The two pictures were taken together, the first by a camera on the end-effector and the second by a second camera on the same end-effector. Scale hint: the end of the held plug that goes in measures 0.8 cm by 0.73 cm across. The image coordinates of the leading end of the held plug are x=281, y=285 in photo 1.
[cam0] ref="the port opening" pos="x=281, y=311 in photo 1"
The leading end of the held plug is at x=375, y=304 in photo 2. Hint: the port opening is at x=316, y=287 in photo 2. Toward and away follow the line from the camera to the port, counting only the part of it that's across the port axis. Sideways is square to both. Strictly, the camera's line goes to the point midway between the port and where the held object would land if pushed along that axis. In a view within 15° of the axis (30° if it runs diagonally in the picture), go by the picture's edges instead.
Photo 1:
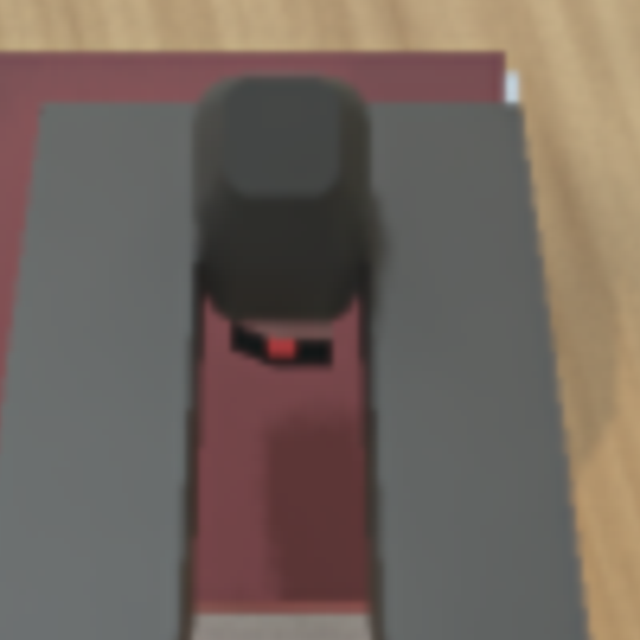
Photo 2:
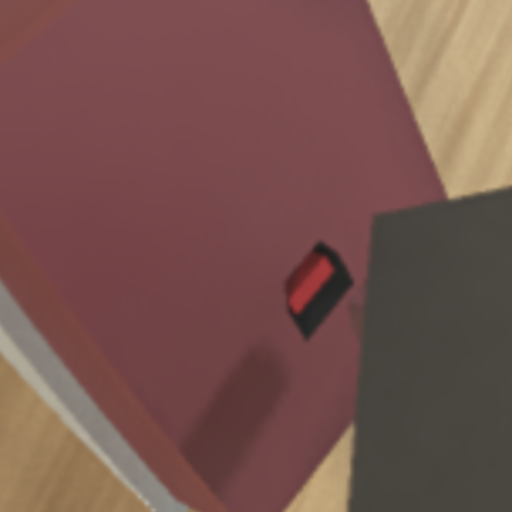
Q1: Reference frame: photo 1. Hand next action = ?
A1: It's lined up and straight, so push it straight in.
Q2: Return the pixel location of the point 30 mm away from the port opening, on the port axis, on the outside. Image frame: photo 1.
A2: x=281, y=210
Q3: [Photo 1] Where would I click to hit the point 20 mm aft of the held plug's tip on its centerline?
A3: x=281, y=215
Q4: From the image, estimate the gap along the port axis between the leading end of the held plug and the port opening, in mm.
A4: 7.6
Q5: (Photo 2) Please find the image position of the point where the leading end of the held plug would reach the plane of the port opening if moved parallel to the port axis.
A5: x=318, y=285
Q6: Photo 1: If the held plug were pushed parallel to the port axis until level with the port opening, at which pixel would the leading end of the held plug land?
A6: x=281, y=307
